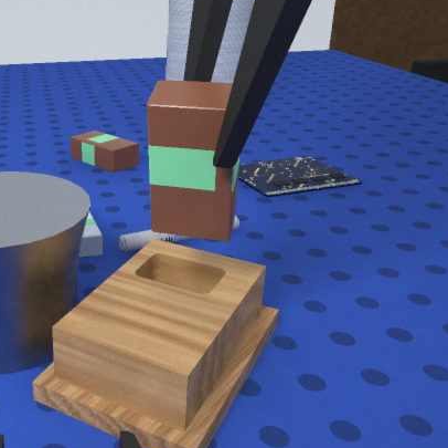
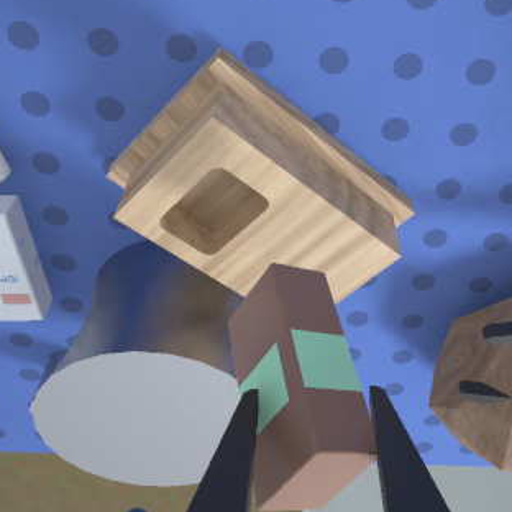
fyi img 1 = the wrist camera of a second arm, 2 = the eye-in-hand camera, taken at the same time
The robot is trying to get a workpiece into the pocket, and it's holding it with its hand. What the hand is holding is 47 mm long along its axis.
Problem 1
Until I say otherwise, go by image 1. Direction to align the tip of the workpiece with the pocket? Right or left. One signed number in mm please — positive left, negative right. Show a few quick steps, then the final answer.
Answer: Tip at (193, 221), pocket at (180, 272)
Gap along the axis ≈ 30.3 mm
Pushed straight in, it lands at (189, 300)
Its miss has a component of 10.9 px right
Scale that way ≈ 2.78 px/mm
Offset = 10.9 / 2.78 = 3.9 mm
Answer: +3.9

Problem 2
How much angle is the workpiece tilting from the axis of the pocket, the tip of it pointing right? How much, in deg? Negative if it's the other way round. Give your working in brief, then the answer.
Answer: Tip at (193, 221)
30 mm back along its center line: (195, 144)
If it were straight, that would be at (198, 134)
The difference has a component of 3.3 px left
At about 3.31 px/mm, that's 3.3 / 3.31 = 1.0 mm
Its back end leans asin(1.0 / 30) = 2° that way, so its tip points right
Answer: +2

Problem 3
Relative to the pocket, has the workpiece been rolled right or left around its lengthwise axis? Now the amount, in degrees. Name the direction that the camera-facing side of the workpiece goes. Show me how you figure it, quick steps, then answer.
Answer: Across its tip, its midline runs from (156, 217) to (233, 226)
Matched to the pocket, that would run from (159, 212) to (231, 231)
So it's rolled about 13° right
Answer: 13° right

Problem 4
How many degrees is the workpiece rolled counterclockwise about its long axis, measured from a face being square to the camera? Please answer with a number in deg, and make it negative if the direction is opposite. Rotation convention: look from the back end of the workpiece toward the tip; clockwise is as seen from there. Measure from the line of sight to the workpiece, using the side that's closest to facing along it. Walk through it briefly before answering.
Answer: Across its tip, its midline runs from (156, 217) to (233, 226)
Square to the camera, that would run from (155, 220) to (233, 222)
So it's rolled about 9° clockwise
Answer: -9

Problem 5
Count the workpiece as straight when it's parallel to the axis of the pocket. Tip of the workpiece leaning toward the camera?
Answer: No

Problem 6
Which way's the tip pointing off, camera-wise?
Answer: Away from the camera.

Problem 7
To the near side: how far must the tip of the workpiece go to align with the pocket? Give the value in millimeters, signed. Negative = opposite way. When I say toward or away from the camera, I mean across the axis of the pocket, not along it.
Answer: -19.3

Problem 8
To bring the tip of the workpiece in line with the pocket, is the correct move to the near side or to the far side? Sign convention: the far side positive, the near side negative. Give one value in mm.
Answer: +19.3

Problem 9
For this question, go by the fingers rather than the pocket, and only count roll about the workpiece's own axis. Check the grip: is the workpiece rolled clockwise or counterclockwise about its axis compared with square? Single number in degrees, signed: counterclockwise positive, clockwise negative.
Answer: -32
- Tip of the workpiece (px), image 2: (275, 297)
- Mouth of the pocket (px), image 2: (213, 213)
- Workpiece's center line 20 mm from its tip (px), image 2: (291, 365)
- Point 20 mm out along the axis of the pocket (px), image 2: (205, 260)
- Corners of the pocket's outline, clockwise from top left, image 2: (154, 223), (217, 163), (273, 203), (210, 258)
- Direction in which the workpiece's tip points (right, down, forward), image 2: [-0.24, -0.63, 0.74]
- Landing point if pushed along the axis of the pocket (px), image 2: (278, 221)
